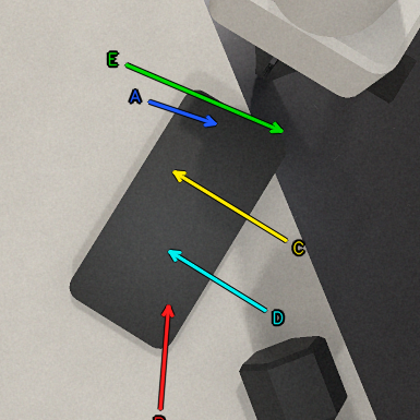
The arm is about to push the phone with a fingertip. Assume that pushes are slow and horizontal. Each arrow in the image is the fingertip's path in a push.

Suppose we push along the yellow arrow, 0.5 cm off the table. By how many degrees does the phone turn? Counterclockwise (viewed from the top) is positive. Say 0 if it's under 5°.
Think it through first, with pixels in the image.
The push goes from [285, 240] to [174, 172].
In the image, it goes mostly left.
The center of mass is at [178, 218].
The push's line passes above the center of mass.
Pushing left, above the center of mass, turns it counterclockwise.
Answer: 33
